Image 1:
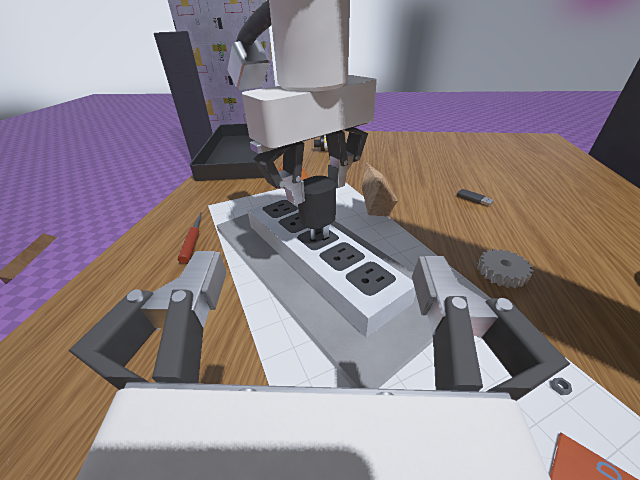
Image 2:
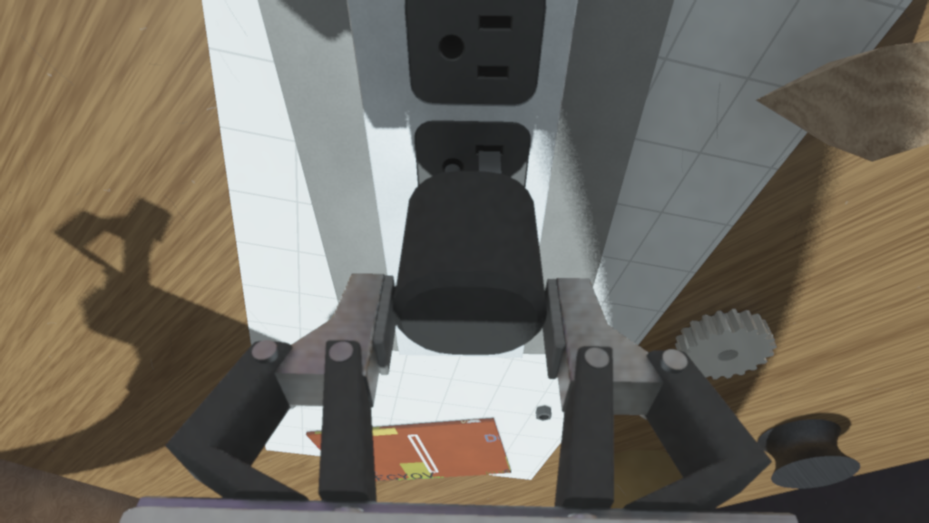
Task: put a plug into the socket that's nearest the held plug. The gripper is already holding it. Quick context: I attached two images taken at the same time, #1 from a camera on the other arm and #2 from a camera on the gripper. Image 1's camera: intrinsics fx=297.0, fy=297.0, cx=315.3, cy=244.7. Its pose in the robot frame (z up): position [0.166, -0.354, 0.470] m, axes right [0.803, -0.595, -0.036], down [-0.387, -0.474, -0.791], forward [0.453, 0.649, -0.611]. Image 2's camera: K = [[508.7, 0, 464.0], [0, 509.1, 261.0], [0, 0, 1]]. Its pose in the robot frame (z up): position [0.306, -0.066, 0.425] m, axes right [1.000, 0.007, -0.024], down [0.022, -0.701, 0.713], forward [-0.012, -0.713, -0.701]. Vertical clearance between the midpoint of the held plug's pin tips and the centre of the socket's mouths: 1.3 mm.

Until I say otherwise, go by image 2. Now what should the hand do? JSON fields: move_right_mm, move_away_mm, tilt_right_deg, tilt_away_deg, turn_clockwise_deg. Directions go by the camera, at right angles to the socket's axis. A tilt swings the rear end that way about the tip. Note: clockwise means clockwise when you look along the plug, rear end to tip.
{"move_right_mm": 0.0, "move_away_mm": 0.0, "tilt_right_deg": 0, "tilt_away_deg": -1, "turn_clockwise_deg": 0}
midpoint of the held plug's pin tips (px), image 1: (317, 236)
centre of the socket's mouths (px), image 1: (317, 237)
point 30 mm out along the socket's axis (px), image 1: (316, 211)
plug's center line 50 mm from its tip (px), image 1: (316, 191)
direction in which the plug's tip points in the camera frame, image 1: [0.03, 0.79, 0.61]
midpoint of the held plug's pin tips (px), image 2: (471, 170)
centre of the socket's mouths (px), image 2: (471, 167)
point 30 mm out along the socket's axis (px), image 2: (470, 233)
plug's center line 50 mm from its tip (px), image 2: (469, 294)
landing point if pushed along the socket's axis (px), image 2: (471, 167)
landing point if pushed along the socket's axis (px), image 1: (317, 237)
